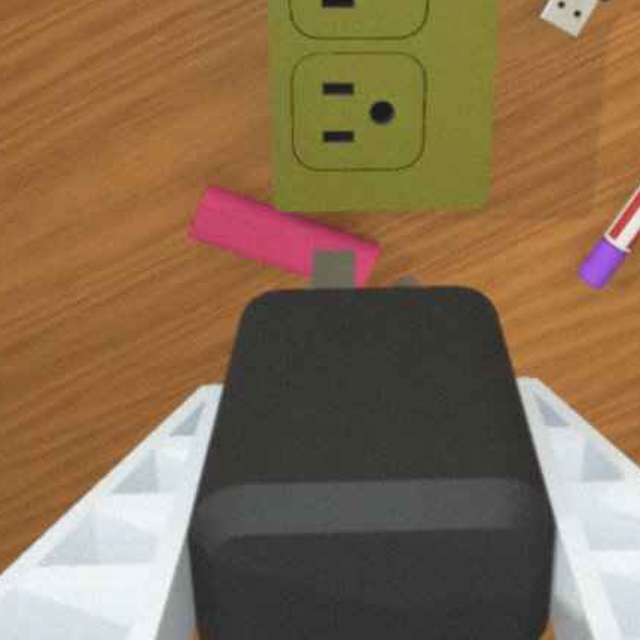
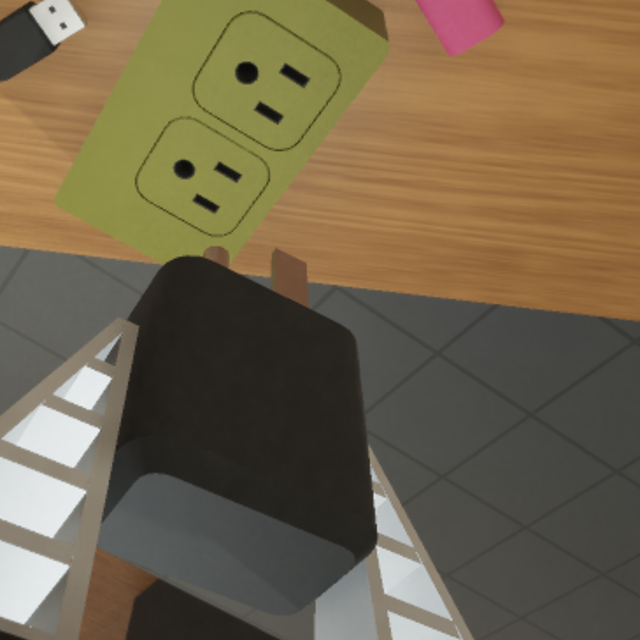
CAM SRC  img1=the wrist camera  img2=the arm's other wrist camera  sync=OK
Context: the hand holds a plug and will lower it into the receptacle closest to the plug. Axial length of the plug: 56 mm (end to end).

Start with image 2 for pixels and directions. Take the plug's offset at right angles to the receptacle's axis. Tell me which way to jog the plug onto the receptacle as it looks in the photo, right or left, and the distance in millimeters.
Left, 2.4 millimeters
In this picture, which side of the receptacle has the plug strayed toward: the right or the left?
It has strayed toward the right.
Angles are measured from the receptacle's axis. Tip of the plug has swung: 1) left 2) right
1
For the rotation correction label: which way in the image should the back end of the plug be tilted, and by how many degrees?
Left, 3°
